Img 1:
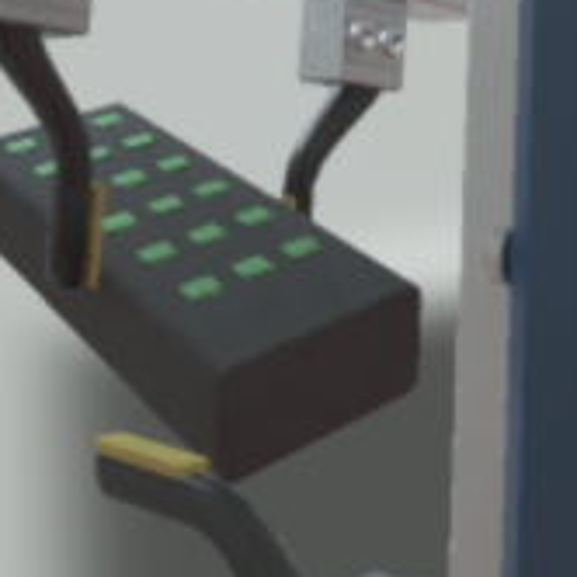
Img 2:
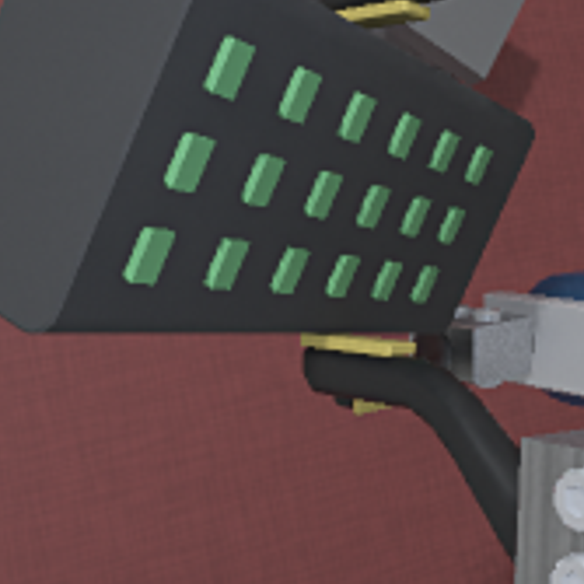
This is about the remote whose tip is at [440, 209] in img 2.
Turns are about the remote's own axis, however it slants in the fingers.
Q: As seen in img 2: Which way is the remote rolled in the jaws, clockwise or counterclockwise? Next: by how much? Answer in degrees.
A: 22.6 degrees clockwise
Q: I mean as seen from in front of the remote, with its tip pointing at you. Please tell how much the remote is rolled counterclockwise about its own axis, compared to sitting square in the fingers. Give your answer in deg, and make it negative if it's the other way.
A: +22.6
